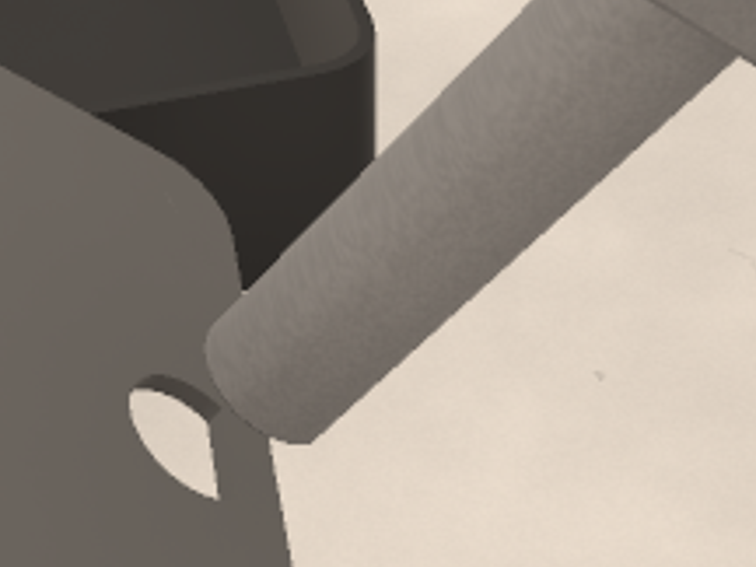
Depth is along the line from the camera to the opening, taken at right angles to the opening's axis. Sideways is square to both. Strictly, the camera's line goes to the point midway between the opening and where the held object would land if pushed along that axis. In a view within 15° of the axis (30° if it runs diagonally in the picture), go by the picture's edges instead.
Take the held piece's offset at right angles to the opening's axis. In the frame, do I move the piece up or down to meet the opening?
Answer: up
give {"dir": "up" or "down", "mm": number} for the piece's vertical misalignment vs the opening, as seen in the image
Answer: {"dir": "down", "mm": 1.7}
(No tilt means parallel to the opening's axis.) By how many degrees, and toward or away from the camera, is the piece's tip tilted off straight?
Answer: 6 degrees, away from the camera.
